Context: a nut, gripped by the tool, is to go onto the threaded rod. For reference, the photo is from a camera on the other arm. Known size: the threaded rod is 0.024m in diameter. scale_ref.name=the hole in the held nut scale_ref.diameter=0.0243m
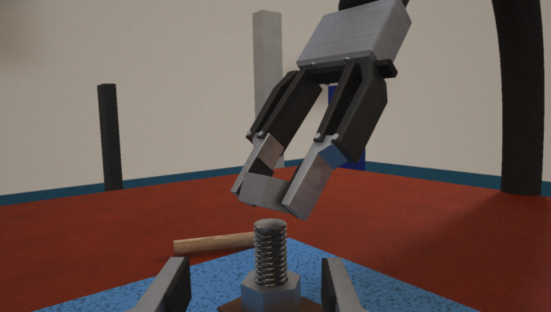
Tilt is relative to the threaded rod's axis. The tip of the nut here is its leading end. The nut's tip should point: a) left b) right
b
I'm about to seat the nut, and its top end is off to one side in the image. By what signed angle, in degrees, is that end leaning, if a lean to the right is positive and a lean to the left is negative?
15°
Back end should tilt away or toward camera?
toward
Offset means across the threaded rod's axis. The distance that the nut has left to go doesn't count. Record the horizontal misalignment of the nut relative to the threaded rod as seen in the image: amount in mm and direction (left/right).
1.1 mm left
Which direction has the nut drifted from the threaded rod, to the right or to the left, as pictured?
It has drifted to the left.
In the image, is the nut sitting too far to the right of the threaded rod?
No
